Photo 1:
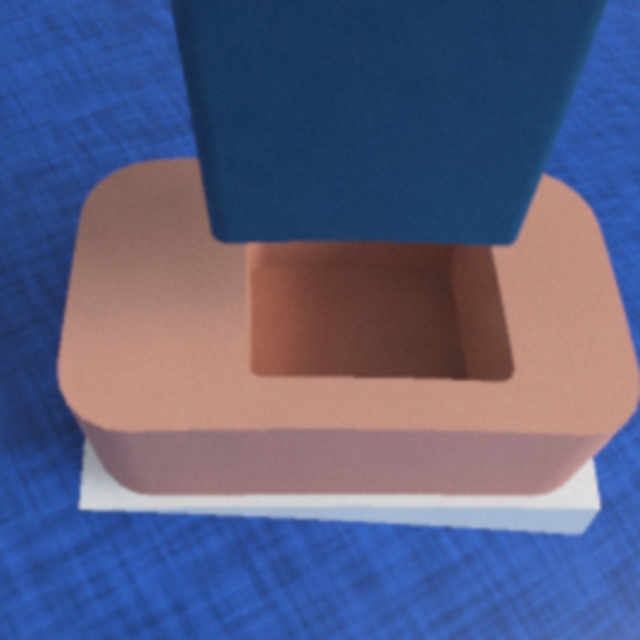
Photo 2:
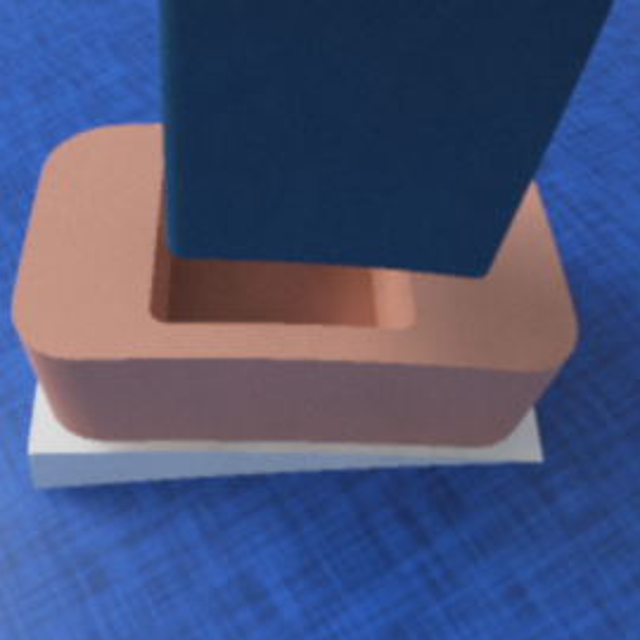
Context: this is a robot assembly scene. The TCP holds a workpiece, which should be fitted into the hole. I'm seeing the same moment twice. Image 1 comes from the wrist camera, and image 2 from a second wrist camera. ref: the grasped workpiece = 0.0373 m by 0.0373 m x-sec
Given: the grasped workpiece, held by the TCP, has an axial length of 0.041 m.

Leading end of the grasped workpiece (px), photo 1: (356, 136)
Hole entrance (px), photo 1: (375, 269)
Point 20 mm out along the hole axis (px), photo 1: (392, 175)
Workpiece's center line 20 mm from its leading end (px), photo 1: (365, 16)
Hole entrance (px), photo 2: (280, 227)
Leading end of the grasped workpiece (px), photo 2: (323, 163)
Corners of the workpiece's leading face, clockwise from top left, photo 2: (183, 80), (440, 100), (491, 282), (165, 260)
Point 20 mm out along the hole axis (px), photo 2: (290, 128)
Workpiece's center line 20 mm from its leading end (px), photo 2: (347, 31)
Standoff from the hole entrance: 20.1 mm
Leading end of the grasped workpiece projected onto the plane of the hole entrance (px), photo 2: (309, 263)
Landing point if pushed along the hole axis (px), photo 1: (345, 232)
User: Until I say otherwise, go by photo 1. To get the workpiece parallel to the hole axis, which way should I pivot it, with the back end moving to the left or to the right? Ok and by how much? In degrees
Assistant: Right, 1°
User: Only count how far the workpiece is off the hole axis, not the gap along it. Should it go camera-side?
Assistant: Yes.
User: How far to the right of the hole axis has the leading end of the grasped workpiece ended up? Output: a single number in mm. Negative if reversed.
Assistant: -5.3
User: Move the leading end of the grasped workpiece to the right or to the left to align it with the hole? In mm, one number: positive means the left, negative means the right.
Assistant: -5.3
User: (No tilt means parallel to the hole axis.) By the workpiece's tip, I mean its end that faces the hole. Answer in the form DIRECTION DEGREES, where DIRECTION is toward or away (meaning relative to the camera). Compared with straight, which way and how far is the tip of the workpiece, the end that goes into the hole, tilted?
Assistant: away 2
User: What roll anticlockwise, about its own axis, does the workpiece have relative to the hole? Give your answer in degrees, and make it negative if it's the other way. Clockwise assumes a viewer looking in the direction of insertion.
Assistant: 0
